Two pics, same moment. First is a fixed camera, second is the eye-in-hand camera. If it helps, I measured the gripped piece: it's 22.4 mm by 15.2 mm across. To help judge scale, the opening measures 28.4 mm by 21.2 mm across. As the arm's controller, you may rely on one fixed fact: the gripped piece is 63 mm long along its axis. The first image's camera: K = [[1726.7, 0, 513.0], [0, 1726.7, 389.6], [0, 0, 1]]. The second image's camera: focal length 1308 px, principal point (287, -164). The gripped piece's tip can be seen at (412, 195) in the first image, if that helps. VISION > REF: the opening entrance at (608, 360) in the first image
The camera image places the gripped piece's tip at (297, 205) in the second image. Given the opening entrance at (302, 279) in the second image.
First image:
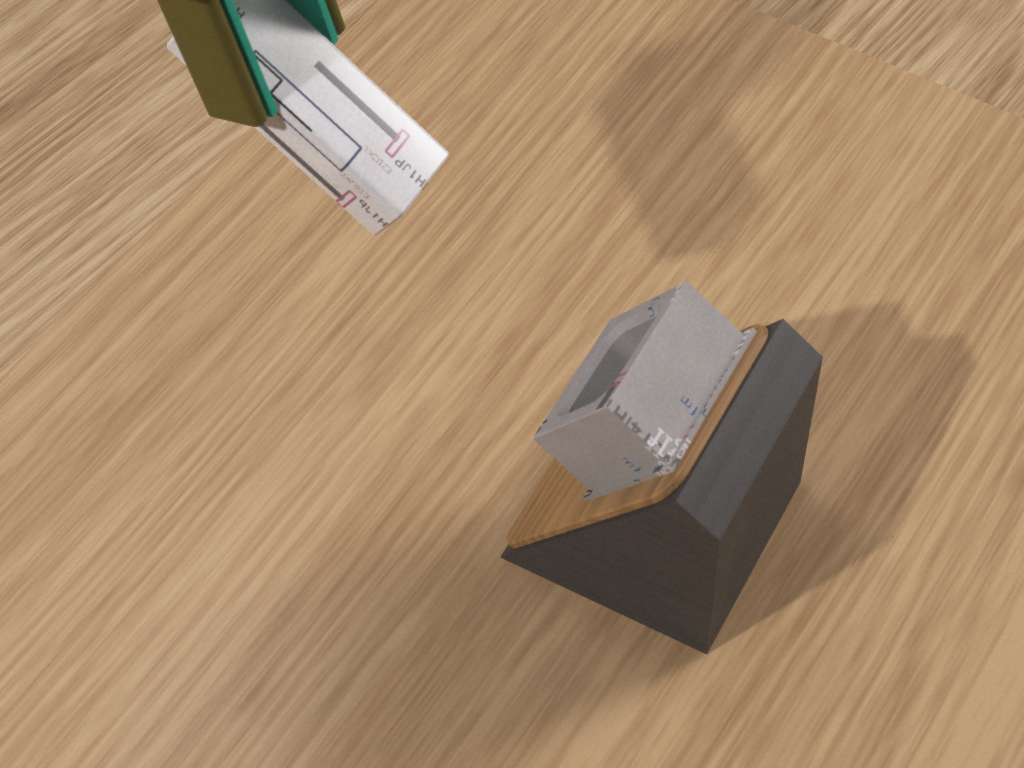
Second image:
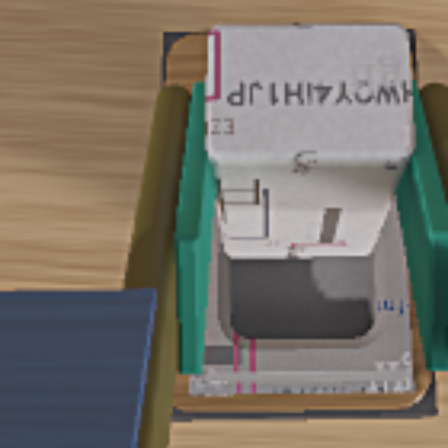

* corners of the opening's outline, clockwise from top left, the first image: (611, 329), (659, 306), (604, 392), (557, 413)
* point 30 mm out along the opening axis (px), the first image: (517, 276)
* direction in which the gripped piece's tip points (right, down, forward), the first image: [0.72, 0.65, 0.23]
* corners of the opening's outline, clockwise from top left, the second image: (228, 224), (373, 222), (378, 337), (228, 339)
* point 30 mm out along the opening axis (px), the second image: (305, 253)
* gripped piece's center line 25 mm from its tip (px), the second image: (301, 168)
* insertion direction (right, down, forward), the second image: [-0.01, 0.45, 0.89]
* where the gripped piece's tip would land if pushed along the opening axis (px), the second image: (292, 268)
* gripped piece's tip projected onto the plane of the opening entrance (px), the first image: (600, 367)
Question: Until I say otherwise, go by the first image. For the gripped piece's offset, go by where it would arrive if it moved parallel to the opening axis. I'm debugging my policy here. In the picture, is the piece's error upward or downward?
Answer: Downward
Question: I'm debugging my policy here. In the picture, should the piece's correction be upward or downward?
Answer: Upward
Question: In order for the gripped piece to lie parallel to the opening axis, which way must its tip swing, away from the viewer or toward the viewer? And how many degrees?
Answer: 0°
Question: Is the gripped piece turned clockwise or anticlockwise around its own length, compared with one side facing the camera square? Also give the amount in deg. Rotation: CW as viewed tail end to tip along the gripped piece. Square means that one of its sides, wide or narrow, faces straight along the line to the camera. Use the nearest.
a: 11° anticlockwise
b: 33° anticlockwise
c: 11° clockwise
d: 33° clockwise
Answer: b
